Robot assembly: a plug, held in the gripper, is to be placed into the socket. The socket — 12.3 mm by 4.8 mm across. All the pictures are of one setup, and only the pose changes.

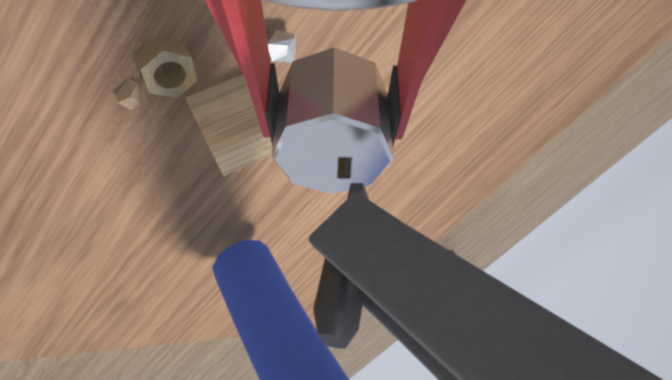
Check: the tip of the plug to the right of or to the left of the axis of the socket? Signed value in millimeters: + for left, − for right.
-6

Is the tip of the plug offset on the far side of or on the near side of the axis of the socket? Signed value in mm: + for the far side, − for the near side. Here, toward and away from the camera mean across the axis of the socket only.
-4

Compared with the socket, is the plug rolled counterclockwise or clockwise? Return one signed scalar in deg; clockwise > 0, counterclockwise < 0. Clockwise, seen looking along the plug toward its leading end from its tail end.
-16.6

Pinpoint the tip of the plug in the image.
[360, 193]

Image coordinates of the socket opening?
[344, 168]

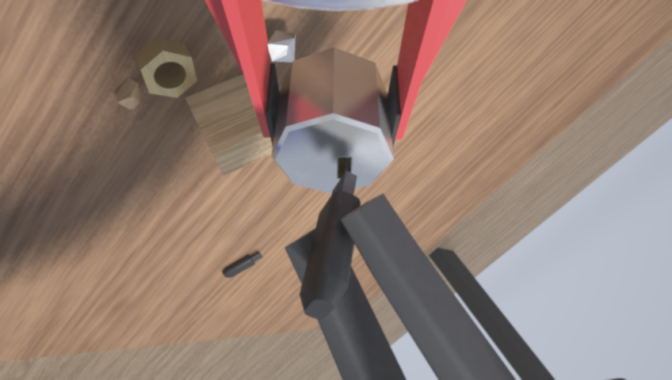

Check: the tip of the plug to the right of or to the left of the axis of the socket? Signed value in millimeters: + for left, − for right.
0

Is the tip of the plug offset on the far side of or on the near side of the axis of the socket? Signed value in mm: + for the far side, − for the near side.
0

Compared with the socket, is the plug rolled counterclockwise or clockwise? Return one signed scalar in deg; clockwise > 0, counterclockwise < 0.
22.2

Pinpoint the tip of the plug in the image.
[344, 183]

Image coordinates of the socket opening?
[344, 168]

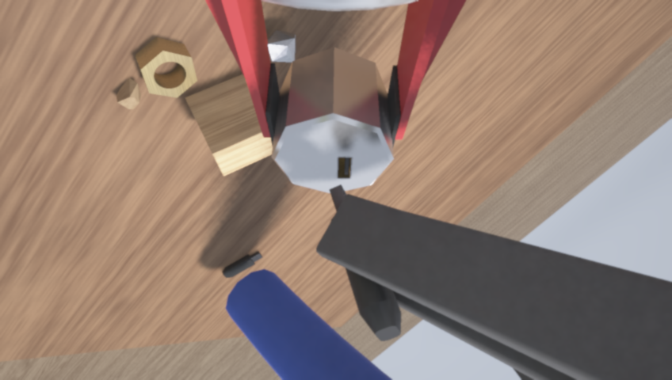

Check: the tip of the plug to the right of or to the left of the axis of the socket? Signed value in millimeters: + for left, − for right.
2

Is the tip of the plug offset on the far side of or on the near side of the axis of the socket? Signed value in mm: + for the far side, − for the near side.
-1

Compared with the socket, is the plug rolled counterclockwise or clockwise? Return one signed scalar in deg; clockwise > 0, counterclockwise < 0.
-18.9

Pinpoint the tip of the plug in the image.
[340, 195]

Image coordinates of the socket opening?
[344, 168]

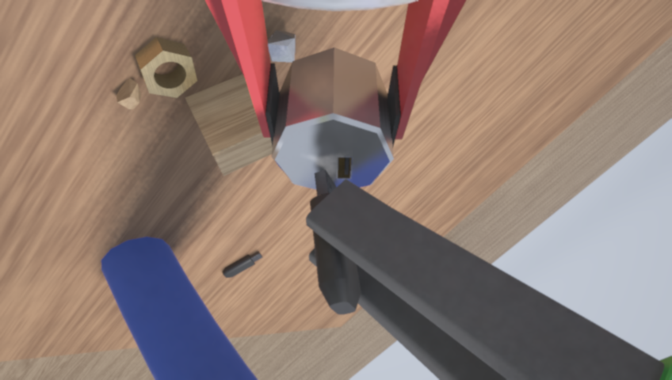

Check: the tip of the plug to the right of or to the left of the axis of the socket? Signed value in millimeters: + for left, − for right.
7

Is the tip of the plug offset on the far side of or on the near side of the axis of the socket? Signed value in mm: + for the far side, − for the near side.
6

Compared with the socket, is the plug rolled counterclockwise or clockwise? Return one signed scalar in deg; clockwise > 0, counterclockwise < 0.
-20.6

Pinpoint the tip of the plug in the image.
[325, 179]

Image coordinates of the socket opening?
[344, 168]

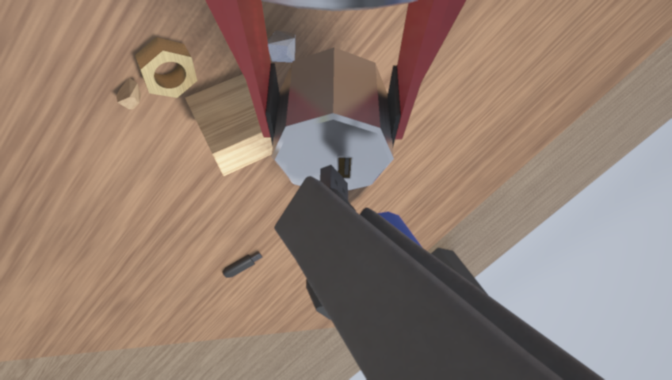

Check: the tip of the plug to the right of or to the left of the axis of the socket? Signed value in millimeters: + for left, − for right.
4

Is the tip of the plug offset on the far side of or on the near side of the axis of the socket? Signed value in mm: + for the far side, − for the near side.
-4

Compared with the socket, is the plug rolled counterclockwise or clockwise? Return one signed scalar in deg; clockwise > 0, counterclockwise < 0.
-30.7

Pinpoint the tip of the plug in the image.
[334, 175]

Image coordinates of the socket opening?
[344, 168]

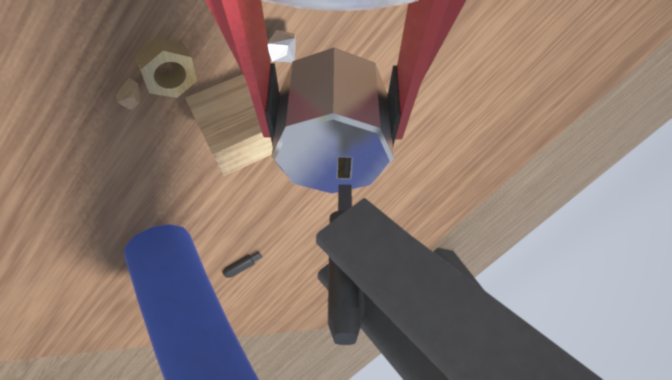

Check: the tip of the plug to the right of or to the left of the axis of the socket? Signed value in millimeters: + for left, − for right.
0

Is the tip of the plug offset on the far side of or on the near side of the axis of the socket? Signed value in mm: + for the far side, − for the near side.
0

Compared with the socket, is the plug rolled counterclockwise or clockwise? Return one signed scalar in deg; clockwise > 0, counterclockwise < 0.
0.0

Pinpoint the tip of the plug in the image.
[344, 194]

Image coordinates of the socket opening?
[344, 168]

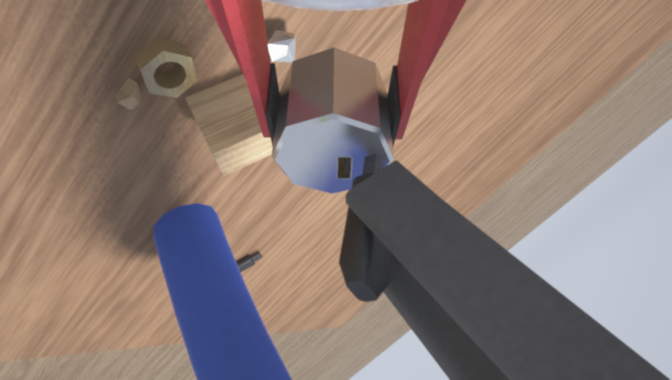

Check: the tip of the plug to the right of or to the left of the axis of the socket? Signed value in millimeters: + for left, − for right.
-12

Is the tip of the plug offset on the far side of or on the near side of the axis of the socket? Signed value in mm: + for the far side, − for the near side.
-3

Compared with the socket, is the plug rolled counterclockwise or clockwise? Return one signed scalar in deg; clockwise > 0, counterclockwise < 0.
-29.6

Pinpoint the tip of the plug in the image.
[377, 166]

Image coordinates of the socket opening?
[344, 168]

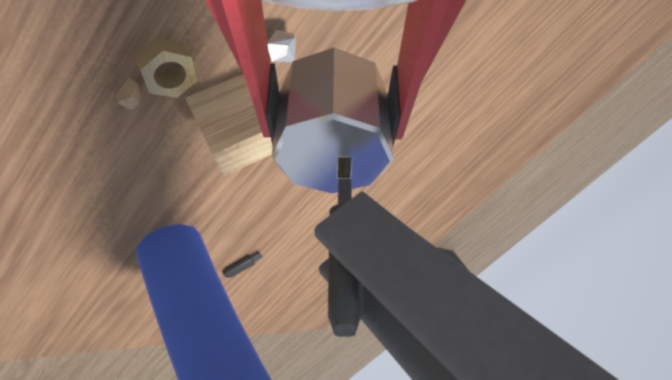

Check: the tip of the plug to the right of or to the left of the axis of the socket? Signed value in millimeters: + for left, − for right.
0

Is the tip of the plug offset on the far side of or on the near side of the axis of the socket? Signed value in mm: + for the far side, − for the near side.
0

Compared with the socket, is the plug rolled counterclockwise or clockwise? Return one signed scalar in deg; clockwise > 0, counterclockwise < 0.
0.0

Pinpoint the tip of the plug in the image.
[344, 188]

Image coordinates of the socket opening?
[344, 168]
